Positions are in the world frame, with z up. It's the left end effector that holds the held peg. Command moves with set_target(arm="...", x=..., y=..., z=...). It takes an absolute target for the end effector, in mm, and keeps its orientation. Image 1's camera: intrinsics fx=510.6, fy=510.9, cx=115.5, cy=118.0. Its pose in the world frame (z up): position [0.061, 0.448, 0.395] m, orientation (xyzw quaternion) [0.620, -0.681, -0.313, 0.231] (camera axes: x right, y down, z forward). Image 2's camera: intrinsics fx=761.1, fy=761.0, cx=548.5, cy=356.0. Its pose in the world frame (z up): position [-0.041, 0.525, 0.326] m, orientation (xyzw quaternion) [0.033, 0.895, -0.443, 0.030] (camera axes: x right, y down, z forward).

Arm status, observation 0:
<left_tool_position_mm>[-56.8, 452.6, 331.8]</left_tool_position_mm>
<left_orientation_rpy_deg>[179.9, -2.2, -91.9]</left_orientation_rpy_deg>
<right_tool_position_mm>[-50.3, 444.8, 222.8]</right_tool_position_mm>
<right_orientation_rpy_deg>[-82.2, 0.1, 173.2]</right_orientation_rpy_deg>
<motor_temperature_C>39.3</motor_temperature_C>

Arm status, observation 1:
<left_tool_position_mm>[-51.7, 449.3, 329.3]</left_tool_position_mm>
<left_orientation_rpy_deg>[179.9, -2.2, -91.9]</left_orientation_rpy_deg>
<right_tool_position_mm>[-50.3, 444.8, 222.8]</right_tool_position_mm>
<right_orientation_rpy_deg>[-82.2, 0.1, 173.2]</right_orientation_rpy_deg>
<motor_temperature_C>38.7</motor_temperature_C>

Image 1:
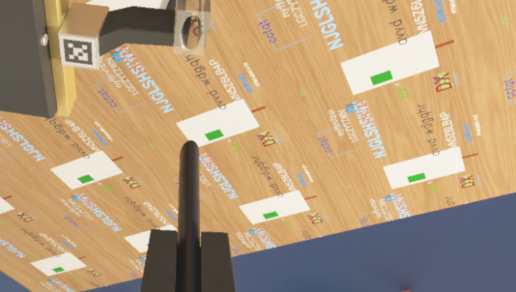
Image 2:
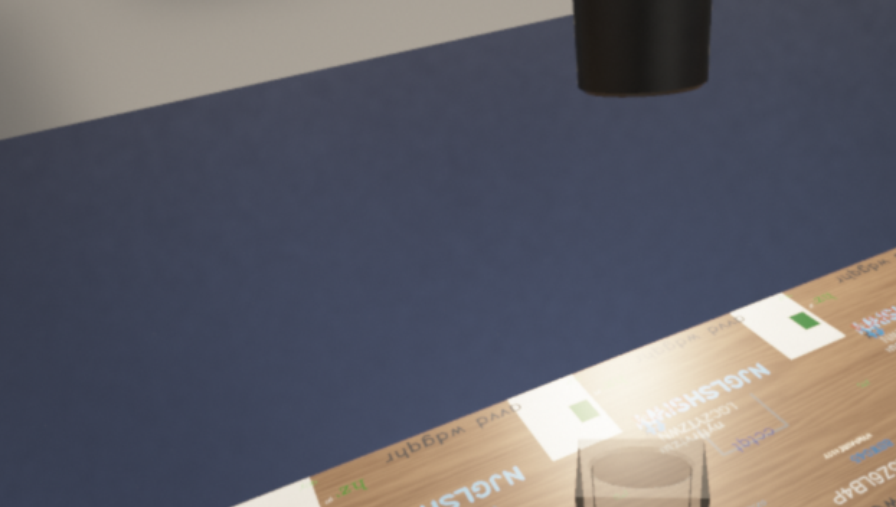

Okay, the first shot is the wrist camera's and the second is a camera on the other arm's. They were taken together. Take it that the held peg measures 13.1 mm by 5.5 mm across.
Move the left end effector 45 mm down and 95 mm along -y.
set_target(arm="left", x=-51.7, y=354.3, z=284.3)
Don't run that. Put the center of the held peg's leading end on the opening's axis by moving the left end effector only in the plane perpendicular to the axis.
set_target(arm="left", x=-51.1, y=449.2, z=329.3)
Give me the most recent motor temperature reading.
38.7 C
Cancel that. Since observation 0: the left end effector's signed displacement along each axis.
[5.1, -3.3, -2.5]
